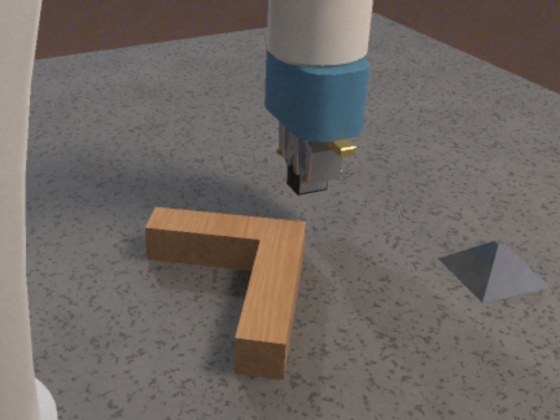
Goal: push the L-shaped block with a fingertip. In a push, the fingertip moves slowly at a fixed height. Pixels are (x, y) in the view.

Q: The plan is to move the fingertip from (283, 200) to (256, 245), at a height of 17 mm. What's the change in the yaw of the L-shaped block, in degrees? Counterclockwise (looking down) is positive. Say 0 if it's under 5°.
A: 0

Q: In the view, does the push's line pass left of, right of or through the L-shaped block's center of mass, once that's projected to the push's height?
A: Through it

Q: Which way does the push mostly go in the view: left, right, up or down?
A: down
